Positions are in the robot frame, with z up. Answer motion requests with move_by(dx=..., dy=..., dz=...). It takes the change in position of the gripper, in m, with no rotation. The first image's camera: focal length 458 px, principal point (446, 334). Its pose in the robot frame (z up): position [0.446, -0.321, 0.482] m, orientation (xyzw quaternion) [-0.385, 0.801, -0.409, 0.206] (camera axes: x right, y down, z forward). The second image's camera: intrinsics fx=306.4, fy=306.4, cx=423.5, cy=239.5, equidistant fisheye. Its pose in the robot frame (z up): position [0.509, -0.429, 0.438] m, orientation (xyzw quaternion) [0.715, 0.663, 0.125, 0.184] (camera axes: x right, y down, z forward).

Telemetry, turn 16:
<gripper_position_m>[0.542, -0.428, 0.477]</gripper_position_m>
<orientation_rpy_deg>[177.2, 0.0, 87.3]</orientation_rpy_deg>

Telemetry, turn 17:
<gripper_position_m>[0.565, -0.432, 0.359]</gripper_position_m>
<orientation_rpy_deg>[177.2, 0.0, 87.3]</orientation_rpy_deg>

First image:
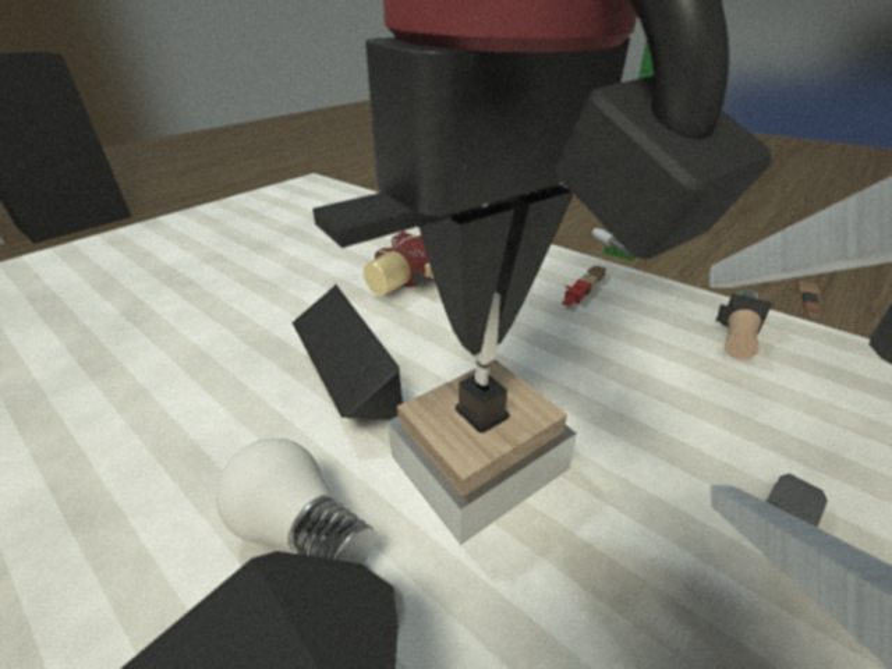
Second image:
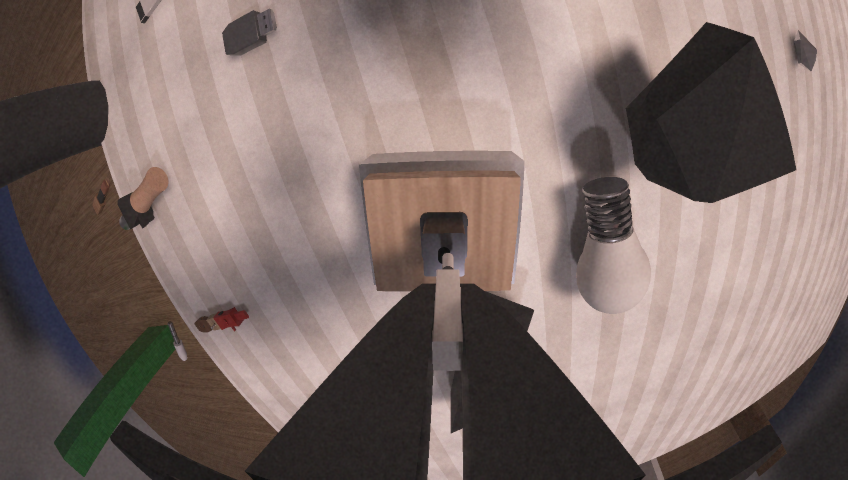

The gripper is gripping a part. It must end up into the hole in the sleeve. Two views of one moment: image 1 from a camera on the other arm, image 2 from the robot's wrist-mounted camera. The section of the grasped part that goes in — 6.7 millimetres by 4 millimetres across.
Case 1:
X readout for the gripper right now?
0.565
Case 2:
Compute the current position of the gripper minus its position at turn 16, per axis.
[0.023, -0.004, -0.118]
